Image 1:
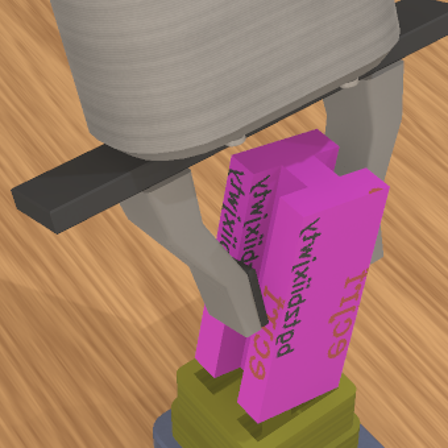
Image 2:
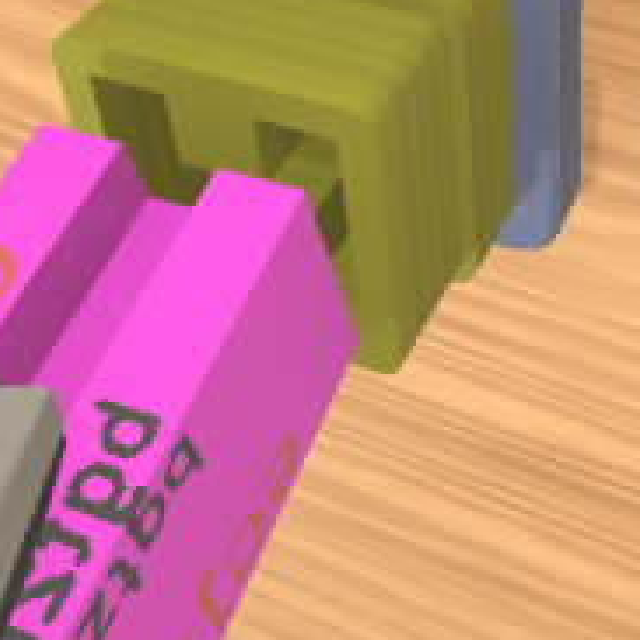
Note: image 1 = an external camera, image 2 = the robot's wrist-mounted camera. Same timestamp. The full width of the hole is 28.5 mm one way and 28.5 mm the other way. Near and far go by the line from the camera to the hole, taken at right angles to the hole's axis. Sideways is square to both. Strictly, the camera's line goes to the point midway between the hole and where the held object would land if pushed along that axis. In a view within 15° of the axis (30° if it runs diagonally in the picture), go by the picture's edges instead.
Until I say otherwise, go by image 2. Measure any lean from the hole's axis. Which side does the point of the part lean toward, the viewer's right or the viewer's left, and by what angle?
The viewer's left, 9°
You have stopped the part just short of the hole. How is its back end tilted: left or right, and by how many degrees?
Right, 9°
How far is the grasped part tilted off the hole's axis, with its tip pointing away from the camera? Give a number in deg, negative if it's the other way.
-9
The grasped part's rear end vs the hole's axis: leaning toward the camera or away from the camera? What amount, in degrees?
Away, 9°
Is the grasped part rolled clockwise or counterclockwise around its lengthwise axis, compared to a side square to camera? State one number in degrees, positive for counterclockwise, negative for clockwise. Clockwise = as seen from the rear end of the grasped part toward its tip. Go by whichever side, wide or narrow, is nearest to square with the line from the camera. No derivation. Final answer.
+30
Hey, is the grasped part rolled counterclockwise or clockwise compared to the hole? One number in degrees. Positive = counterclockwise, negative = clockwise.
-1
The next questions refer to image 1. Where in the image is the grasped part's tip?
(266, 372)
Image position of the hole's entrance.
(266, 380)
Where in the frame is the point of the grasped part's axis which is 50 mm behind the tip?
(298, 227)
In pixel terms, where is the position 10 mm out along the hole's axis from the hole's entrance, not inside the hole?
(266, 358)
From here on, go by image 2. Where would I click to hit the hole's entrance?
(229, 212)
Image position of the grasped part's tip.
(208, 237)
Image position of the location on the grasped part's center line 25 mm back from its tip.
(69, 475)
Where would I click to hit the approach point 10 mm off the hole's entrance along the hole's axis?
(172, 281)
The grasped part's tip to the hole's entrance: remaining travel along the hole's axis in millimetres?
3.8 mm
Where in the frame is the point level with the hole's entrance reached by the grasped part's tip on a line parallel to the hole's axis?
(229, 212)
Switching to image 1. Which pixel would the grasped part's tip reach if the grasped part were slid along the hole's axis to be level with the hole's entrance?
(266, 381)
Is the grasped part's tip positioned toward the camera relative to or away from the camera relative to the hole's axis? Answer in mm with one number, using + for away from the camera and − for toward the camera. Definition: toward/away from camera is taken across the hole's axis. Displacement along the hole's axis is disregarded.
0.0
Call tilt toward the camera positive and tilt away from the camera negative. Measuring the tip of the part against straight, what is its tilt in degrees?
+10°
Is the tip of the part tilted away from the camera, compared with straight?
No
